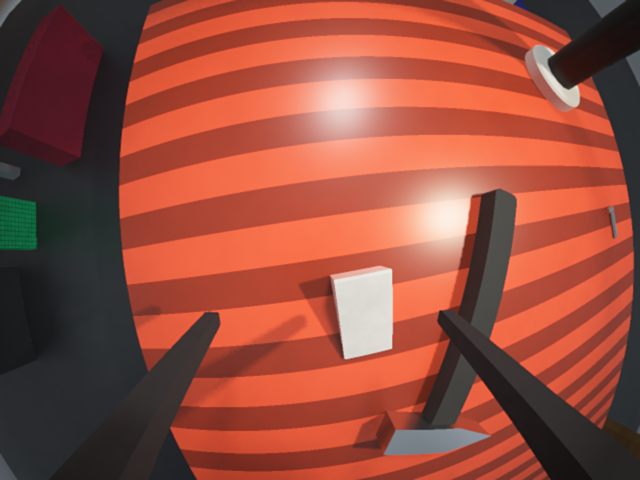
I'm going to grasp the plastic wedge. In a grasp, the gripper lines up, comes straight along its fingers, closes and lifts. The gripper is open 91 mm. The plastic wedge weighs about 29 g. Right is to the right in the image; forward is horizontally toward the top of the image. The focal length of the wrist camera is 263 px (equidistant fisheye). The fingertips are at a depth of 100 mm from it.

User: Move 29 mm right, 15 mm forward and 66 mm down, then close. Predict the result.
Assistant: It's held firmly, and lifts cleanly.
